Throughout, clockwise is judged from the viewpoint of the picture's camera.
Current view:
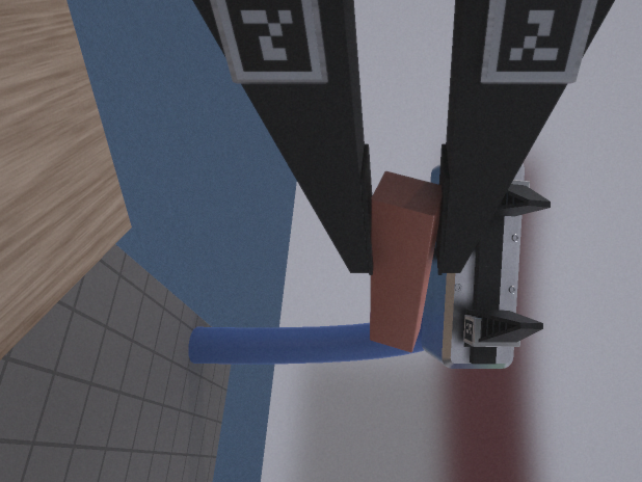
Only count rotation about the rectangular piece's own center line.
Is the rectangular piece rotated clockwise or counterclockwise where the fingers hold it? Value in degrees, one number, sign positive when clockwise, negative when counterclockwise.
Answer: 16.7
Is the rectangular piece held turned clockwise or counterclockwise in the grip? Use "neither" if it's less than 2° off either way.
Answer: Clockwise
